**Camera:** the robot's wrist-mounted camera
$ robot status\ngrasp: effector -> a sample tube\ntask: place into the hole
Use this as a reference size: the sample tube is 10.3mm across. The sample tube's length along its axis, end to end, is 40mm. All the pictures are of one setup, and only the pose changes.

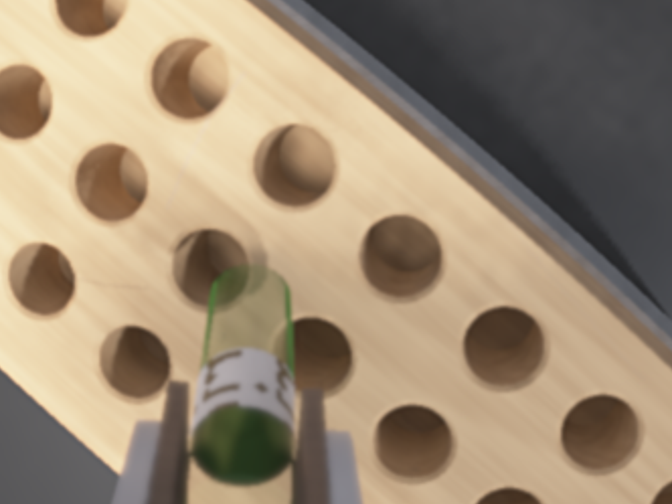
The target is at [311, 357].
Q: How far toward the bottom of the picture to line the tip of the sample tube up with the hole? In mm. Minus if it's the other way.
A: +9.1

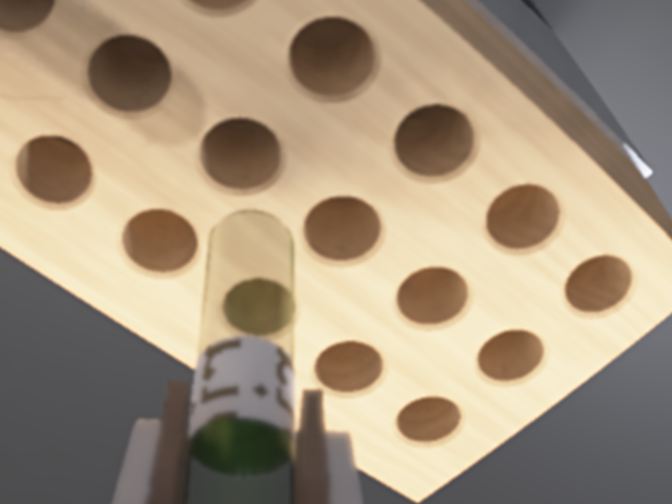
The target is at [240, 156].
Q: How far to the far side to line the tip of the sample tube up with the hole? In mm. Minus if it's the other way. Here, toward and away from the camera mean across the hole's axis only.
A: -3.8

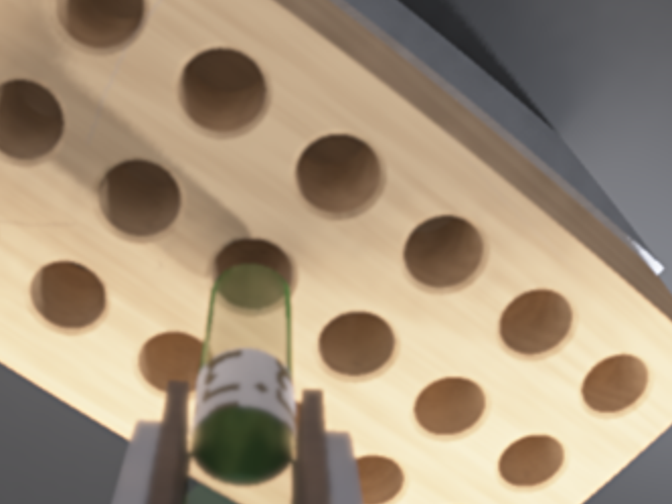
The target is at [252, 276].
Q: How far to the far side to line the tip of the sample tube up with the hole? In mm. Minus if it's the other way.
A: 0.0

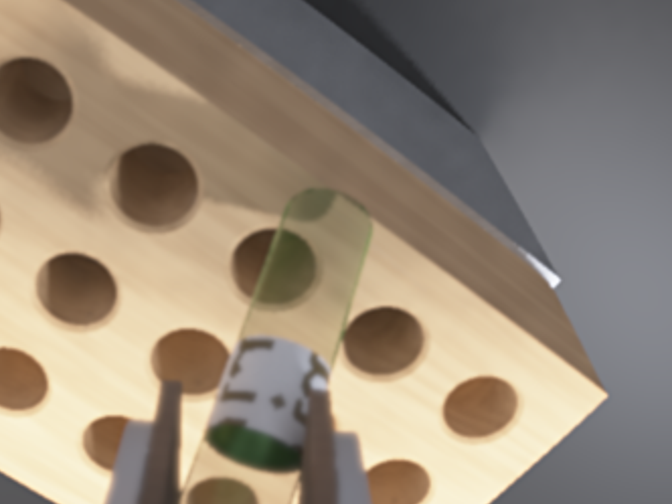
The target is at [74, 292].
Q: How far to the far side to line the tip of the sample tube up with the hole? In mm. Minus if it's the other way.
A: +18.6

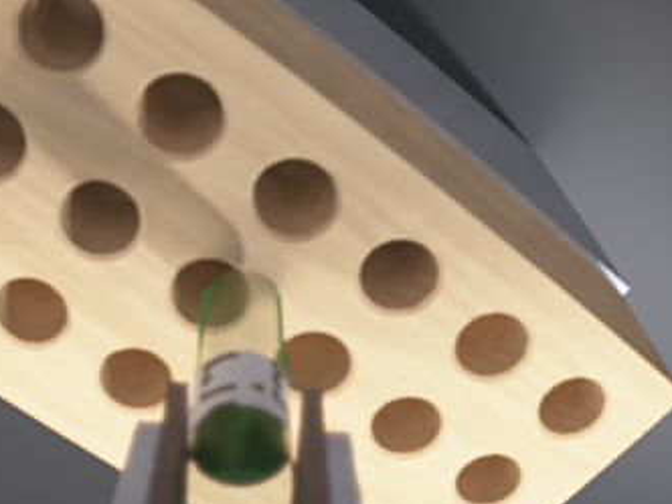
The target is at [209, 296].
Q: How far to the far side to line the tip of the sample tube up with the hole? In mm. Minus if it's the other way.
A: +2.7

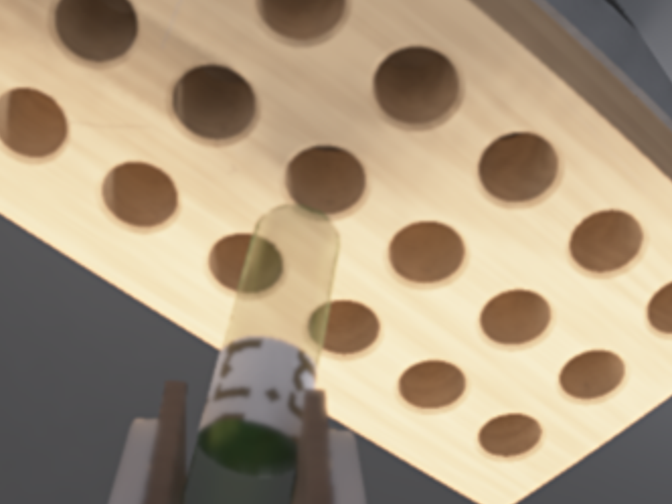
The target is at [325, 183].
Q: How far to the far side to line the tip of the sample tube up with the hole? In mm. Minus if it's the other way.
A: +0.8

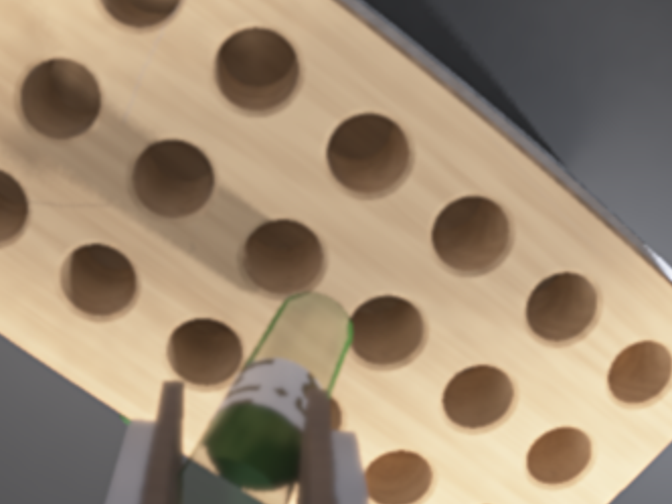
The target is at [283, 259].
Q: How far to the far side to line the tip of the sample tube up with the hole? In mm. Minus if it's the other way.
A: -6.5

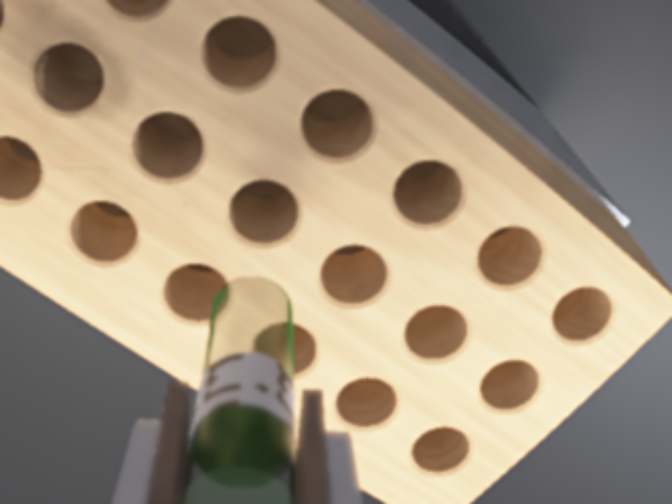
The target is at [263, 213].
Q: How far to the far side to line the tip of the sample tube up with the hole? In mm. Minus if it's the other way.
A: -1.2
